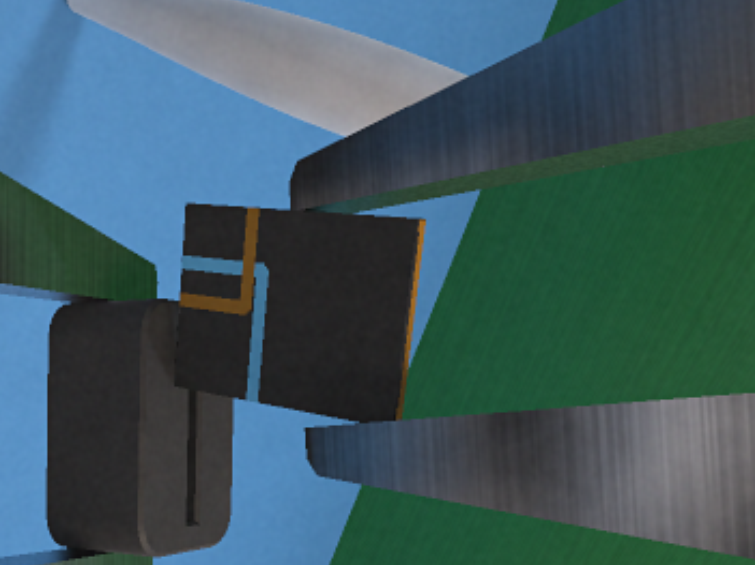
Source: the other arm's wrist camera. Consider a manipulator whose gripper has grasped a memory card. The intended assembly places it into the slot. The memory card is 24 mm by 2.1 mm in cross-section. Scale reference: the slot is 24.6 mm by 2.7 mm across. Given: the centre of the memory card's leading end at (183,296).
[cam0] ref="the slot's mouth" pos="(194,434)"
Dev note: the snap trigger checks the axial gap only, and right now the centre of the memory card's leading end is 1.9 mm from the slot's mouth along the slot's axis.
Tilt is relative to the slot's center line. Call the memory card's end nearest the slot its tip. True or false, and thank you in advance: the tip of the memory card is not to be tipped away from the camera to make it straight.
True
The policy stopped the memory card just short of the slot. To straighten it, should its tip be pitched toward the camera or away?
Its tip should be pitched toward the camera.
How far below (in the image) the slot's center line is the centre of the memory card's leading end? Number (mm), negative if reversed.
-18.7
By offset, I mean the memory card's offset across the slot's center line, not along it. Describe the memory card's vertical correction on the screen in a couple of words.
Move it down
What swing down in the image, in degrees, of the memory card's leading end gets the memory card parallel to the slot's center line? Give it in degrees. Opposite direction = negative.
9
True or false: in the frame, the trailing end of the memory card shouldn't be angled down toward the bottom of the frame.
True
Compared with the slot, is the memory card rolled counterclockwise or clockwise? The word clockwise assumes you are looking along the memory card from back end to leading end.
Counterclockwise
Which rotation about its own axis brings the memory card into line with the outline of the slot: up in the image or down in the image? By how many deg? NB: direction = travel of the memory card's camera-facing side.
Up, 8°
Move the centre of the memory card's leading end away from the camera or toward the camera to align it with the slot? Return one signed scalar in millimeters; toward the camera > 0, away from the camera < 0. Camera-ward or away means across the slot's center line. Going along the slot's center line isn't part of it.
-6.0
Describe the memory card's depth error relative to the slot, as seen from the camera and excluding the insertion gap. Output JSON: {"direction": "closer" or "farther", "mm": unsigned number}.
{"direction": "closer", "mm": 6.0}
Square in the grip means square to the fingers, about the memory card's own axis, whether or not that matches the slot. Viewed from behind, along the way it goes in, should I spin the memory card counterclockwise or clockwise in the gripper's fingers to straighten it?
clockwise
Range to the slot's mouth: 14.8 cm
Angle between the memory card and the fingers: 15°
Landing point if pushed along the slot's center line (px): (171,297)
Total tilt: 9°
